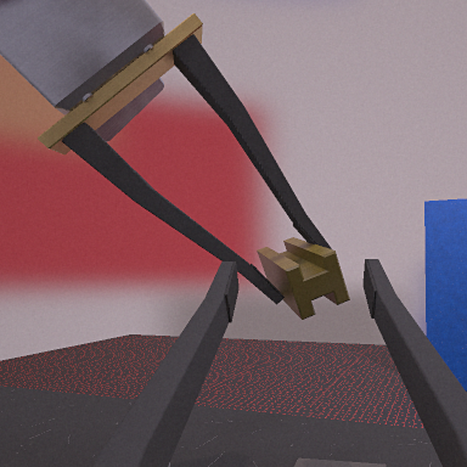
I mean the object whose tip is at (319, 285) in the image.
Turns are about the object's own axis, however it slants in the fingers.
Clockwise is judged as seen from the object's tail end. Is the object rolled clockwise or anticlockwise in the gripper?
anticlockwise
